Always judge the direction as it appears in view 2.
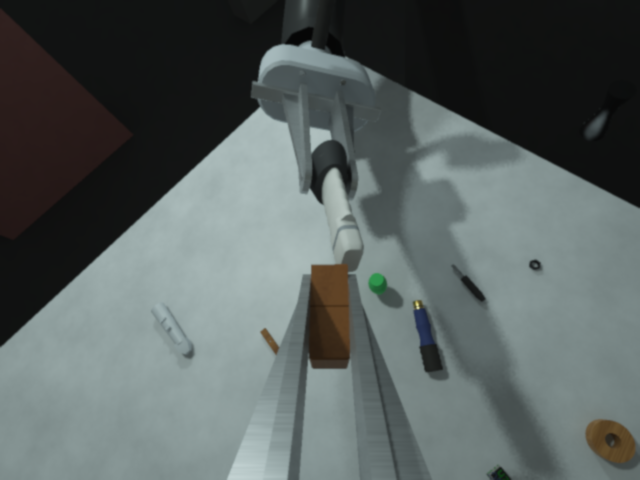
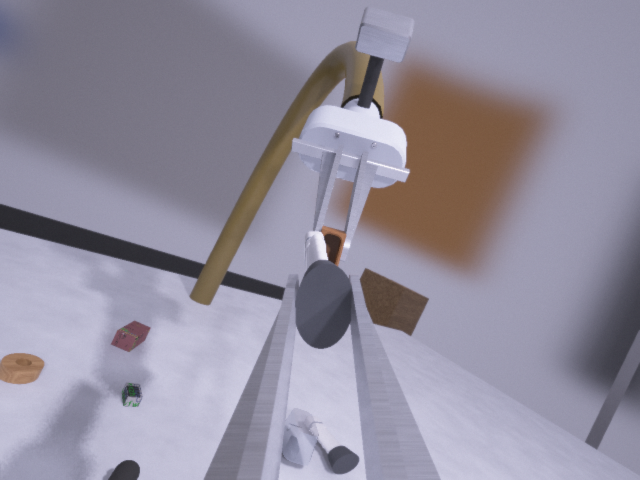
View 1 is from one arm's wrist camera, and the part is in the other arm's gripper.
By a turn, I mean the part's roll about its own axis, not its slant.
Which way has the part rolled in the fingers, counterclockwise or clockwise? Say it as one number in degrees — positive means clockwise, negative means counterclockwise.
4
